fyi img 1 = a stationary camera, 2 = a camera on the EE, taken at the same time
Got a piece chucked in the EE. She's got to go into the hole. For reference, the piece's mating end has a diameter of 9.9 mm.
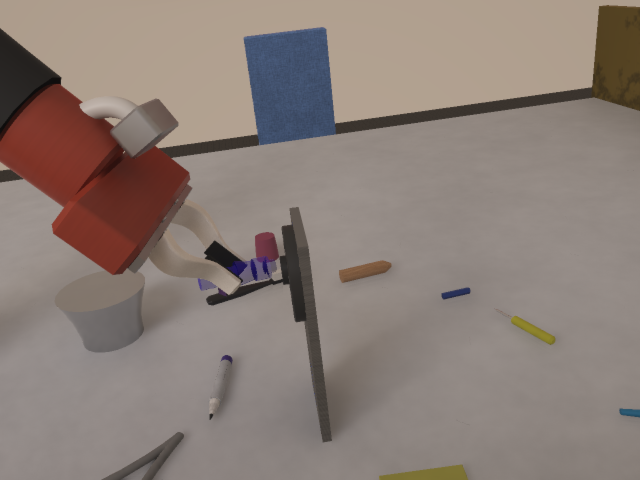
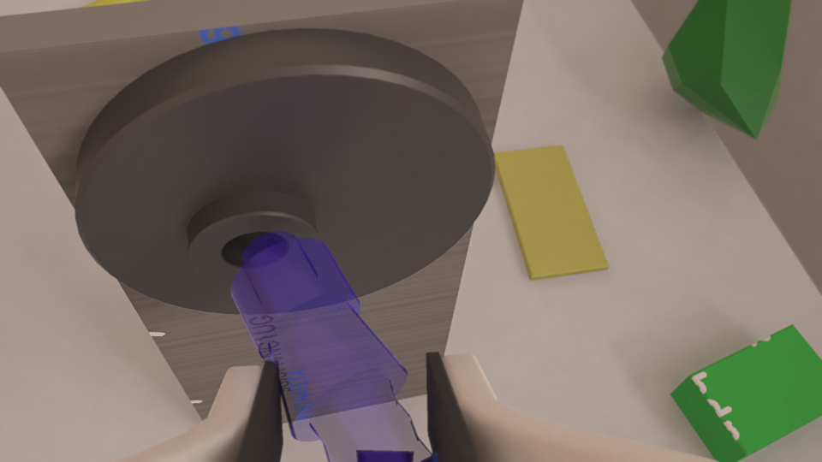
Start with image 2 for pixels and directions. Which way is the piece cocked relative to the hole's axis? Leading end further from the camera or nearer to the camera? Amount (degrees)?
Further, 4°
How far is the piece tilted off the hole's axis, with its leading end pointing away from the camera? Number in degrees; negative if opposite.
4
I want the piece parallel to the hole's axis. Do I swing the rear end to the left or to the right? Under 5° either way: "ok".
Left
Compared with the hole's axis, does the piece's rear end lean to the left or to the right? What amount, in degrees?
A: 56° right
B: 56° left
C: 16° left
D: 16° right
D
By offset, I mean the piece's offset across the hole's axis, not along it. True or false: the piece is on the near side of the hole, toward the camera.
True
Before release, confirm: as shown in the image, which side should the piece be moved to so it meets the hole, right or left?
Left
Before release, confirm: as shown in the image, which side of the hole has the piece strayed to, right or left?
Right
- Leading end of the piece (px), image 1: (274, 265)
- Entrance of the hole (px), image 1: (281, 270)
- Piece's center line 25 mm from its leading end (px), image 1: (243, 272)
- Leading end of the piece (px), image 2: (268, 249)
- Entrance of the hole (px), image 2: (255, 250)
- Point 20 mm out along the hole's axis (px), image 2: (269, 355)
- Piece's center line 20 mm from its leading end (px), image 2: (320, 346)
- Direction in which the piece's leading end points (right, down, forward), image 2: [-0.49, -0.72, 0.49]
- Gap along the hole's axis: 4.2 mm
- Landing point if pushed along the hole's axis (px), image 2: (265, 228)
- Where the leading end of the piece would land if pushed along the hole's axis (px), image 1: (280, 264)
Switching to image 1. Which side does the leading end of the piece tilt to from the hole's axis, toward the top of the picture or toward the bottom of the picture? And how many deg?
Up, 4°
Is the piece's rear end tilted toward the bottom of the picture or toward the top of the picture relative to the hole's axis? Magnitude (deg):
Down, 4°
